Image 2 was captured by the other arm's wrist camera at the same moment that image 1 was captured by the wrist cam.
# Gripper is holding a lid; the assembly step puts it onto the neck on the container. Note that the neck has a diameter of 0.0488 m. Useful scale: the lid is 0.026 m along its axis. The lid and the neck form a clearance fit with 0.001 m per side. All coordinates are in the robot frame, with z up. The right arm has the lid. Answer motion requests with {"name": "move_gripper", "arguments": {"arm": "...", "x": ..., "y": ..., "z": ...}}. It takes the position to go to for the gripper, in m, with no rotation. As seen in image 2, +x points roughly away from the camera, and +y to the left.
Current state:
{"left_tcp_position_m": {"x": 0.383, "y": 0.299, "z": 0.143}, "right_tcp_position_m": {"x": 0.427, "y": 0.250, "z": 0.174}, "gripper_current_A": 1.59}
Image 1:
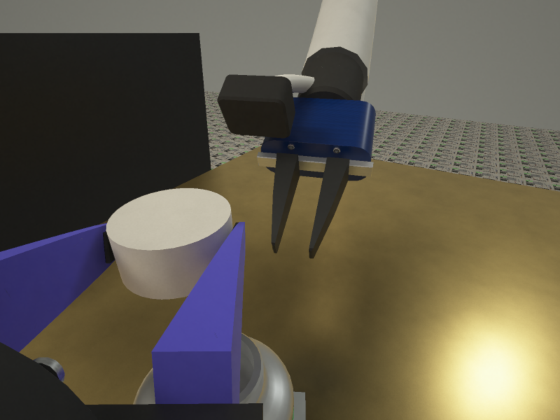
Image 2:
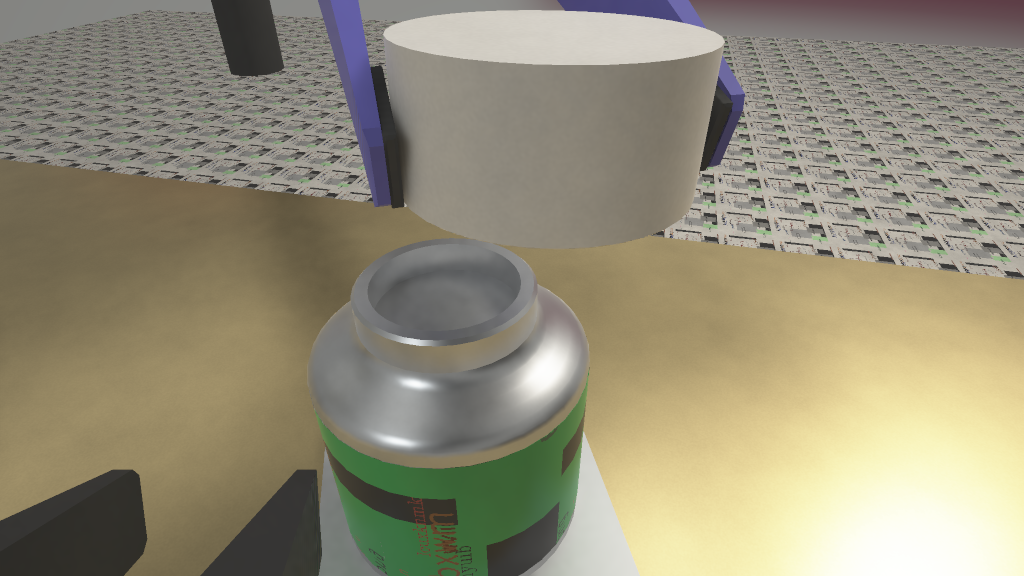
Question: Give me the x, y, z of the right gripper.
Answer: {"x": 0.427, "y": 0.250, "z": 0.174}

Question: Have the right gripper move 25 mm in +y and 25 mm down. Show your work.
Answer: Now at {"x": 0.427, "y": 0.250, "z": 0.174}
Move by {"x": 0.000, "y": 0.025, "z": -0.025}
x: 0.427 + 0.000 = 0.427
y: 0.250 + 0.025 = 0.275
z: 0.174 - 0.025 = 0.149
Answer: {"name": "move_gripper", "arguments": {"arm": "right", "x": 0.427, "y": 0.275, "z": 0.149}}

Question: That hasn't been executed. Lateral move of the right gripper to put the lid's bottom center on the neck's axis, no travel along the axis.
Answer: {"name": "move_gripper", "arguments": {"arm": "right", "x": 0.452, "y": 0.274, "z": 0.174}}
